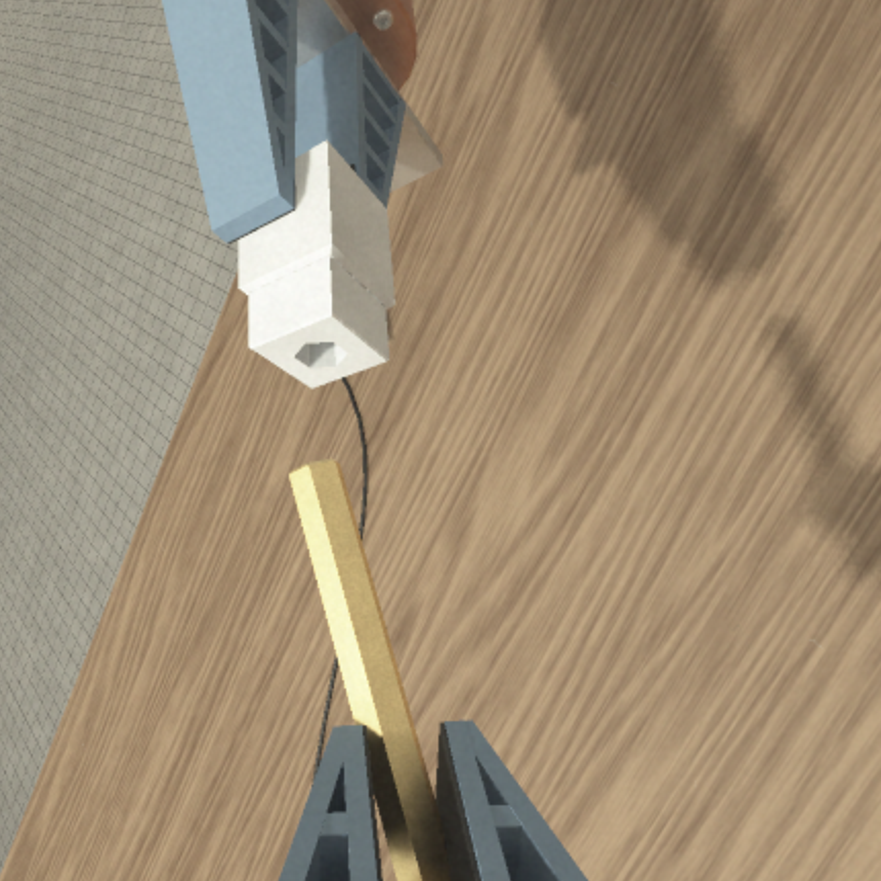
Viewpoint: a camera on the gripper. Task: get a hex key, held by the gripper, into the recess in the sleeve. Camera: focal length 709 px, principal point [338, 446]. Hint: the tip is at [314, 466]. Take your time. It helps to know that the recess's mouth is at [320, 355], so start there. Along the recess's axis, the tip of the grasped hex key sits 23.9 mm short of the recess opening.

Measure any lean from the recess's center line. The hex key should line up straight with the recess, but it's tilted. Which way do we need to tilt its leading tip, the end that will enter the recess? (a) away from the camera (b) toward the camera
a
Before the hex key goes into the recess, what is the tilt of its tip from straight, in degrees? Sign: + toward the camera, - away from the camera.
+10°
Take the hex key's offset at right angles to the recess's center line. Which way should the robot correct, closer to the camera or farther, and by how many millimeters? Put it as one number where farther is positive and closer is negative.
+3.3 mm
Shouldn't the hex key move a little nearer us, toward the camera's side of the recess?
No
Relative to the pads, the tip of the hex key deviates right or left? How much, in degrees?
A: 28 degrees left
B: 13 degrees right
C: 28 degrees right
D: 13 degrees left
D
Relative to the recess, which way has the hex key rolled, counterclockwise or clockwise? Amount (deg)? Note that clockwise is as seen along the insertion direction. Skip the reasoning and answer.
Clockwise, 20 degrees
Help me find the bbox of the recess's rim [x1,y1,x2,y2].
[295, 342, 346, 367]
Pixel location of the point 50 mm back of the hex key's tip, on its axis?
[397, 770]
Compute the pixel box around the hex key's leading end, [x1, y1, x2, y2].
[292, 458, 335, 473]
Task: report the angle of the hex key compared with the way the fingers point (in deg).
53 degrees
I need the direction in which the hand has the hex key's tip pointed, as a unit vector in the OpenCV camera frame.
[-0.27, -0.94, 0.22]
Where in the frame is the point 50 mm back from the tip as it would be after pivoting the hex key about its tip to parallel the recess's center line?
[323, 791]
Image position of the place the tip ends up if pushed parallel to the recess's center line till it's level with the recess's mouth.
[310, 346]
